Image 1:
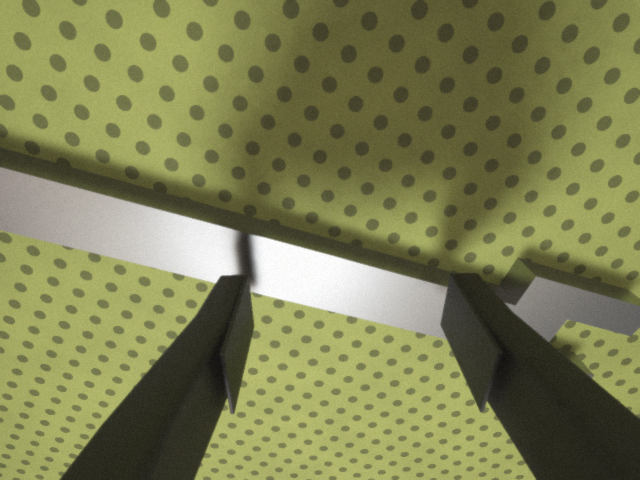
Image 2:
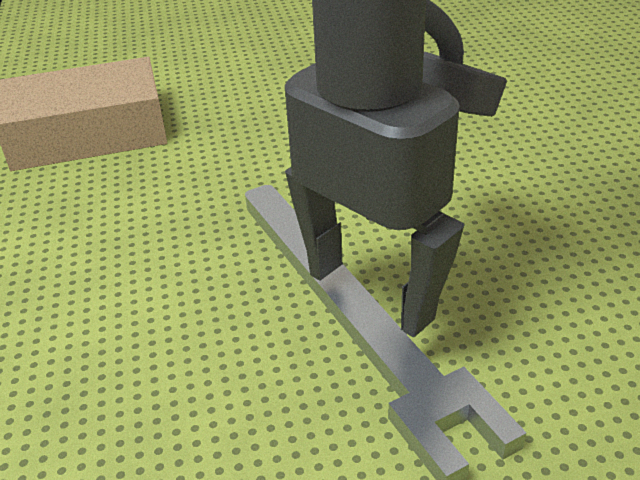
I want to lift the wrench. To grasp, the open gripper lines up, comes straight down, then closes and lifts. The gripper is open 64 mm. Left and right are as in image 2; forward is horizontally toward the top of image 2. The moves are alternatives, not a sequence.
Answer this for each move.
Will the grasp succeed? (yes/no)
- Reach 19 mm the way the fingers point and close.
no
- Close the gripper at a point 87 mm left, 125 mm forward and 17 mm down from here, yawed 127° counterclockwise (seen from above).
no
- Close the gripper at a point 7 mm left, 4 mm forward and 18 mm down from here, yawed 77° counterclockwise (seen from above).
yes
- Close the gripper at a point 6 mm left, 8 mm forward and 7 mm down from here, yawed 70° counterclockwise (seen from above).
no
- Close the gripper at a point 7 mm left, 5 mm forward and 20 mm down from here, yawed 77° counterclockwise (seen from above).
yes
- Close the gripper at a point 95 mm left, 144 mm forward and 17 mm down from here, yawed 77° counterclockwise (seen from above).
no
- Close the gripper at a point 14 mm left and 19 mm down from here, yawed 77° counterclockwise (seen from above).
yes
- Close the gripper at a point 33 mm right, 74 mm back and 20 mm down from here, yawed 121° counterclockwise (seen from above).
no
